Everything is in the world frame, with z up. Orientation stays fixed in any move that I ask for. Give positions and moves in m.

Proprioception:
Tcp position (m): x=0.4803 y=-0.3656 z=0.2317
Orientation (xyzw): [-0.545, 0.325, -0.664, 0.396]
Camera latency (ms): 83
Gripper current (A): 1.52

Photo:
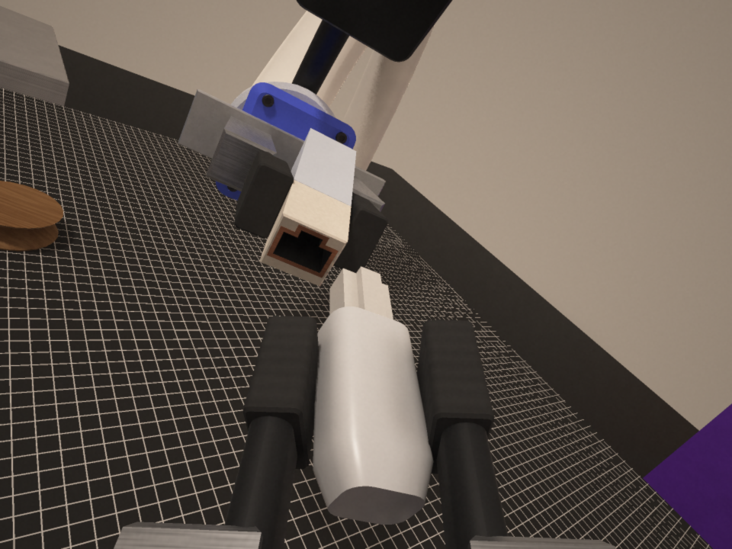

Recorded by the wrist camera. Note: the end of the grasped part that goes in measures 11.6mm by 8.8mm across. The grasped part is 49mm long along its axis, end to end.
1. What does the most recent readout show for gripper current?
1.52 A
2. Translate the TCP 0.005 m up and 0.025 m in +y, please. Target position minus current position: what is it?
x=0.0000 y=0.0250 z=0.0050
